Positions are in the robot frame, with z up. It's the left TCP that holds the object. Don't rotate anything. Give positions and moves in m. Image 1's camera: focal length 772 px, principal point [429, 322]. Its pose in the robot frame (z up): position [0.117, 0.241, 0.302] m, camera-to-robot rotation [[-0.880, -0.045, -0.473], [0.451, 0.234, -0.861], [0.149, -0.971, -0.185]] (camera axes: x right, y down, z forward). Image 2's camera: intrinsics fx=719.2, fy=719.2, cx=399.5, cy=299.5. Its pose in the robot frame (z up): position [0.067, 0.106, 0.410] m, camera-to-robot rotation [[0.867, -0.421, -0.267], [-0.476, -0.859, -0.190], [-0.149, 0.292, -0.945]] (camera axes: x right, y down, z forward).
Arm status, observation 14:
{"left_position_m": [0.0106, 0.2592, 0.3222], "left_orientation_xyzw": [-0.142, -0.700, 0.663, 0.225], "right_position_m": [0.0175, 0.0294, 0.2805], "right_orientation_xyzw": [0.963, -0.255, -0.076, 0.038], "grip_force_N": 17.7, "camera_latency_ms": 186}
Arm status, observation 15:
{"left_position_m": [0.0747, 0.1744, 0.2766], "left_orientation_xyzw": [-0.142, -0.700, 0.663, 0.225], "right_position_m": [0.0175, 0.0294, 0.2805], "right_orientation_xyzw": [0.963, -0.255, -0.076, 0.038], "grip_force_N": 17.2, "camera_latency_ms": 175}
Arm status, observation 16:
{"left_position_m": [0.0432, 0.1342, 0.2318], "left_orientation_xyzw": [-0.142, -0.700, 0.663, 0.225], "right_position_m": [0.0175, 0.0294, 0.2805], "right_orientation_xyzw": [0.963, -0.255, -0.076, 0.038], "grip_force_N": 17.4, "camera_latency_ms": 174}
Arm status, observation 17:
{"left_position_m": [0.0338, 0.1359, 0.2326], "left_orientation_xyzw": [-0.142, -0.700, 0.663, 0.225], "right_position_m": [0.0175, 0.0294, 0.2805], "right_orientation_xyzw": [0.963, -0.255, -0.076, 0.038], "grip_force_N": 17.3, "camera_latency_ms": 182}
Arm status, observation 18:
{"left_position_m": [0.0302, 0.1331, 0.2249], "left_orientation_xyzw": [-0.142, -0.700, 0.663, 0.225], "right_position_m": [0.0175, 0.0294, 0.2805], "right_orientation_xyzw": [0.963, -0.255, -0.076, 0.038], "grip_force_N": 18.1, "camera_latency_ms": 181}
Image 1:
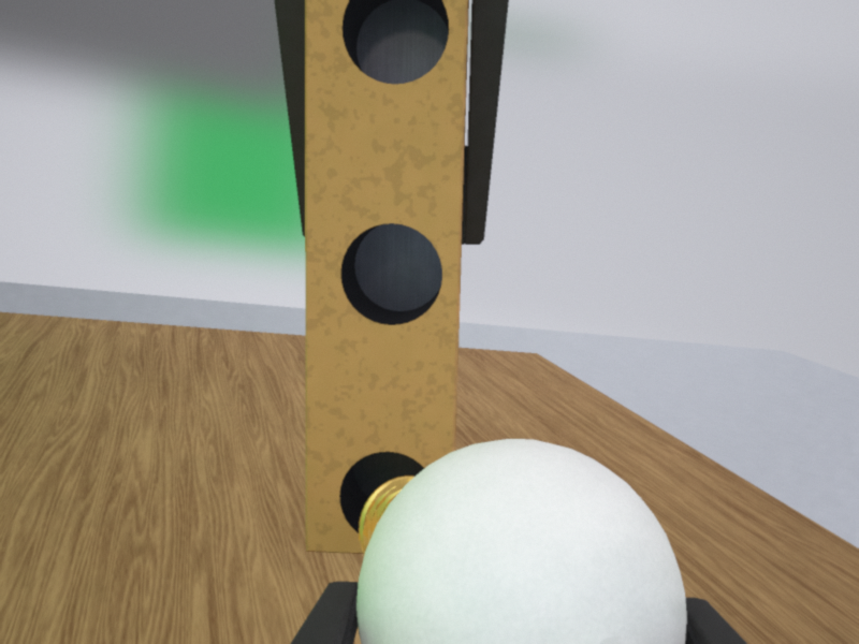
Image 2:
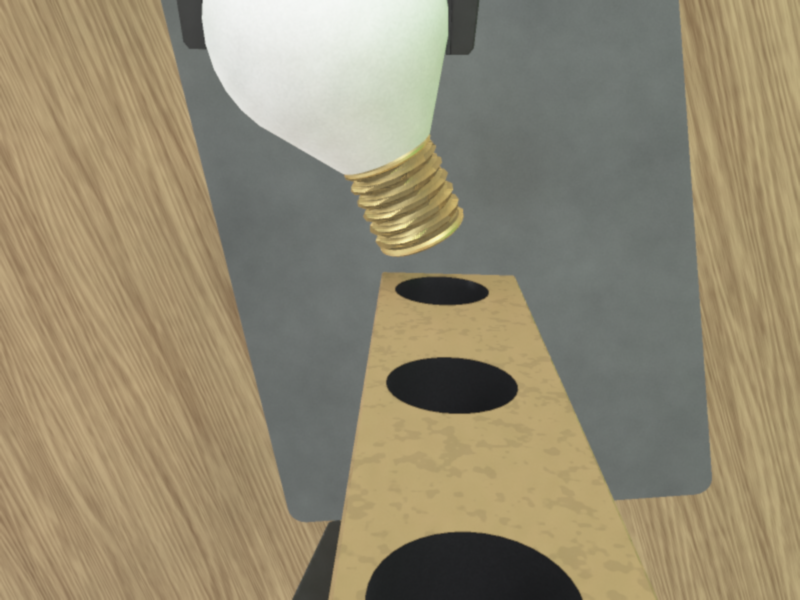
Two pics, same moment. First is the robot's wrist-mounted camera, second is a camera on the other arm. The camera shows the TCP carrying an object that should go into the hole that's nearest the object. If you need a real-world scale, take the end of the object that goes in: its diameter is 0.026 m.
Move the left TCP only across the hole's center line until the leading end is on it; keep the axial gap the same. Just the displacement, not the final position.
[0.0052, -0.0030, -0.0006]
